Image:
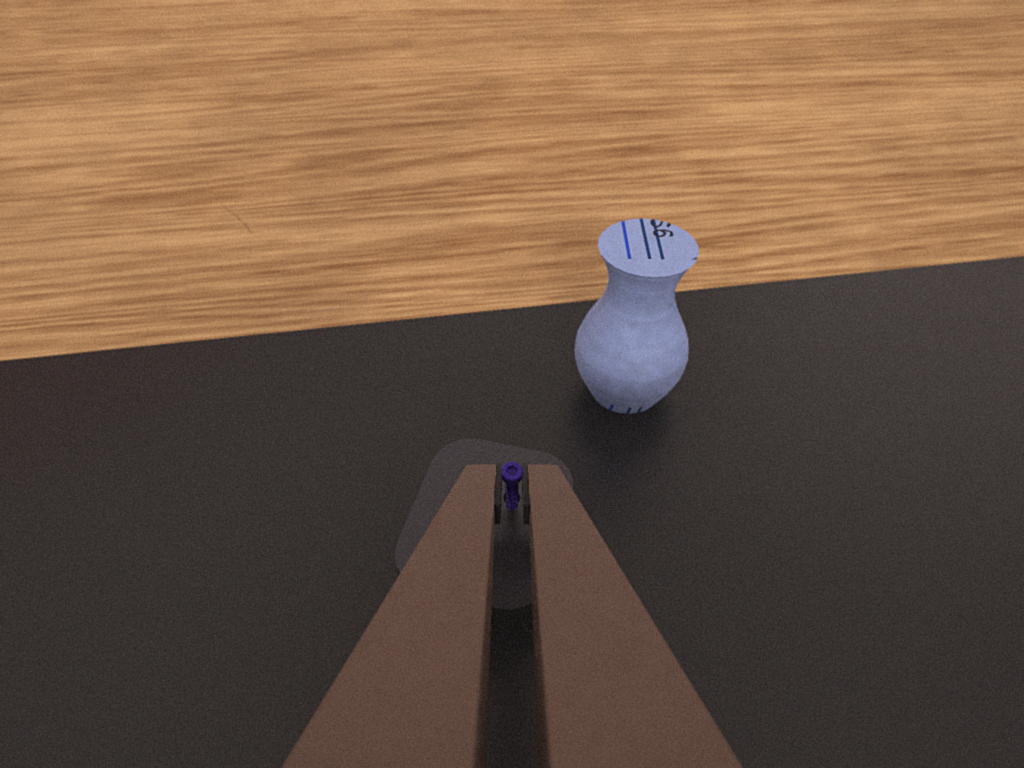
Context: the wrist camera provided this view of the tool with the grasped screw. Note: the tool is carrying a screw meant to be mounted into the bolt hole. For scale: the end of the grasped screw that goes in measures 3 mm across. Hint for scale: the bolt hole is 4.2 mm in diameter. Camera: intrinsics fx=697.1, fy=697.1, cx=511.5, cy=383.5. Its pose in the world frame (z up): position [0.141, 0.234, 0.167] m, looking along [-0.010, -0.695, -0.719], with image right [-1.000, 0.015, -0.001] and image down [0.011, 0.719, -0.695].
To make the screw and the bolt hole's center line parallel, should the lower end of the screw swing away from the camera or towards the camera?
Towards
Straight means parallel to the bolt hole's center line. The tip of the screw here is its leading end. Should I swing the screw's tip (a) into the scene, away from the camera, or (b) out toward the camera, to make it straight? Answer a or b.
b
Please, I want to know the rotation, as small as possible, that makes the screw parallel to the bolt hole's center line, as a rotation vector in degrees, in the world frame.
[11, 0, 0]
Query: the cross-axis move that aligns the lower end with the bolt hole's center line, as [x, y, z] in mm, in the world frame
[0.0, -2.8, 0.0]
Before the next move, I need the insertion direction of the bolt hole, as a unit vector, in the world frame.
[0.00, 0.00, -1.00]
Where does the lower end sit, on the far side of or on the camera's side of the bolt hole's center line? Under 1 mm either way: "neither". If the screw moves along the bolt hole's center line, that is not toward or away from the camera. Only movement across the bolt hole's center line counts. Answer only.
Camera's side
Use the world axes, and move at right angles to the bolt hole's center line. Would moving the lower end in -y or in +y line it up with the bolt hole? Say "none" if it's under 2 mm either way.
-y
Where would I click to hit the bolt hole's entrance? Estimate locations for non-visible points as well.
(511, 497)
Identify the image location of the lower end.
(512, 504)
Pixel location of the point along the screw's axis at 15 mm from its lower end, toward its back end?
(512, 477)
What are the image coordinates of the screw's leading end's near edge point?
(512, 510)
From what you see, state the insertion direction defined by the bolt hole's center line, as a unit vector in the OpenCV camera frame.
[0.00, 0.69, 0.72]
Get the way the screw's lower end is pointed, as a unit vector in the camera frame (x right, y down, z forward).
[0.00, 0.54, 0.84]
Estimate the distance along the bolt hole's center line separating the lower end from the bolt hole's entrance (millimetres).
1.3 mm
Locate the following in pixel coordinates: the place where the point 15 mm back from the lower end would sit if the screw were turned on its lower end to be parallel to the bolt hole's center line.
(511, 465)
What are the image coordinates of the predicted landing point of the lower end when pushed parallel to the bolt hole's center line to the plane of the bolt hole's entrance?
(512, 507)
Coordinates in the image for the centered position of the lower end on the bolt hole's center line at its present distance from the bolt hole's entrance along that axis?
(511, 494)
